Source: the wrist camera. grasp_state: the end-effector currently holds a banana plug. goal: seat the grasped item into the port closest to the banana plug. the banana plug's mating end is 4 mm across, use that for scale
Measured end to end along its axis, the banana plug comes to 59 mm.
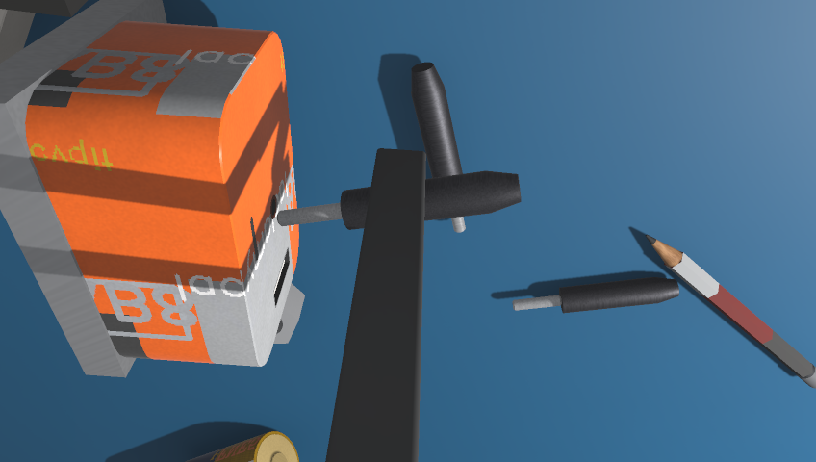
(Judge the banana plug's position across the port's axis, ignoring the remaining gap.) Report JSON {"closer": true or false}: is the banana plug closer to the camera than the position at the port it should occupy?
{"closer": true}
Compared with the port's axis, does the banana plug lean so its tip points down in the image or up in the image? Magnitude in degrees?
11 degrees down
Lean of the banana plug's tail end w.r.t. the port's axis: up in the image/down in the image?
up
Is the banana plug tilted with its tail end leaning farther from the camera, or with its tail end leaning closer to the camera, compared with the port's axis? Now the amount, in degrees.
13 degrees closer
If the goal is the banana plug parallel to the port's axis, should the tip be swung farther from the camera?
no
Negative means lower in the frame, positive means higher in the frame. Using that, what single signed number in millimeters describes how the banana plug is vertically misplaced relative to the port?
-2.8 mm
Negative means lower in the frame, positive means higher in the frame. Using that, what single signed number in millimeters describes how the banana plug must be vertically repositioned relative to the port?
+2.8 mm
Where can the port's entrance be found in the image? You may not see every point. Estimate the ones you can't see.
(273, 207)
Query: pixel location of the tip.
(279, 218)
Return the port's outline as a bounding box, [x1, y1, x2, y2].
[271, 198, 275, 215]
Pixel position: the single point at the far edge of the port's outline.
(275, 207)
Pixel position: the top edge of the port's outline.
(274, 198)
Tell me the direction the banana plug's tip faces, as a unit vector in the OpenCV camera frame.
[-0.97, 0.11, 0.23]
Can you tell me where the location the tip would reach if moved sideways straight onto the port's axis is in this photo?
(284, 207)
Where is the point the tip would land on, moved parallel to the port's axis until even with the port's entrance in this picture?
(268, 217)
